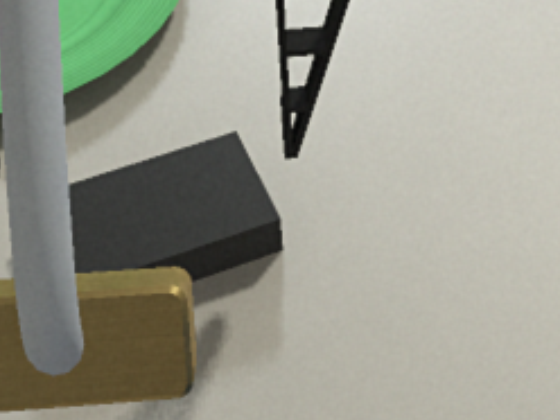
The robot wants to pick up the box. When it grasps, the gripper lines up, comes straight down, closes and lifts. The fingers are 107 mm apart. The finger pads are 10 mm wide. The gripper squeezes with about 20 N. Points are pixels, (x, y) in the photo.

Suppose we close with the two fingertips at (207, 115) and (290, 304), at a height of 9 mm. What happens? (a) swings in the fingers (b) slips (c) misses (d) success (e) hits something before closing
d
